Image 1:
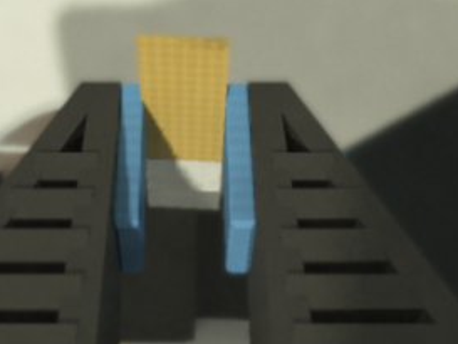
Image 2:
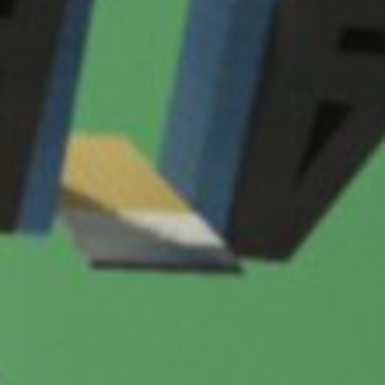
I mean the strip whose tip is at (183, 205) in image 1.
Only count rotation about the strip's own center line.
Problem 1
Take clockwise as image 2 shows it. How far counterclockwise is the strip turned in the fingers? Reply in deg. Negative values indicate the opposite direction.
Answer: 4
